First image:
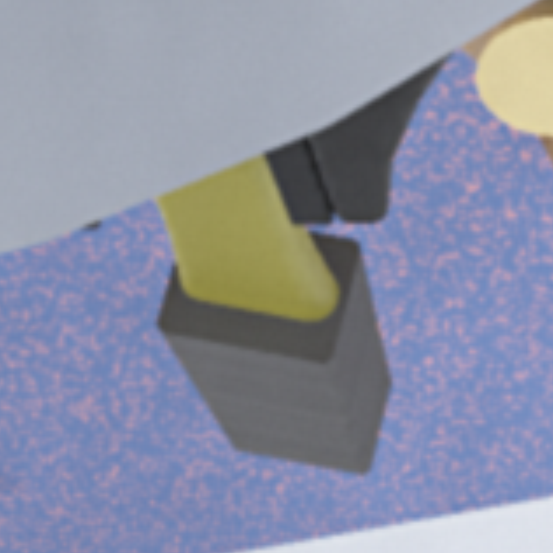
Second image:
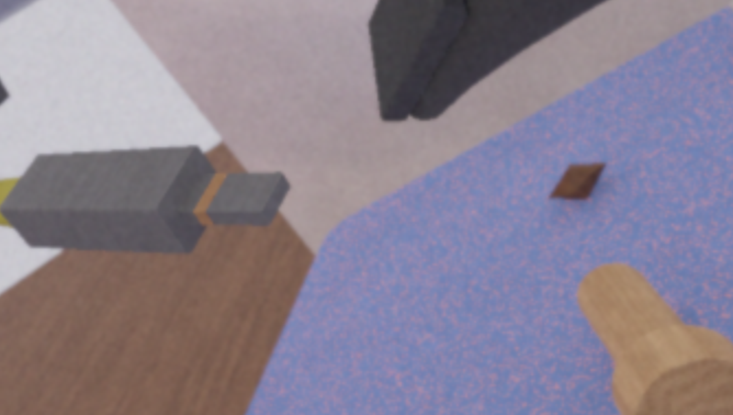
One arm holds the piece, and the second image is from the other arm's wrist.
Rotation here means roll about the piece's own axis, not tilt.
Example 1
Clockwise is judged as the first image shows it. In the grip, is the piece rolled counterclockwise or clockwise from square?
Clockwise
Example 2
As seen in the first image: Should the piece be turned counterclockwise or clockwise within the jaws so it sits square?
Counterclockwise
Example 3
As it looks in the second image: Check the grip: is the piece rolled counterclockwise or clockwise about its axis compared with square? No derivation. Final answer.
Counterclockwise
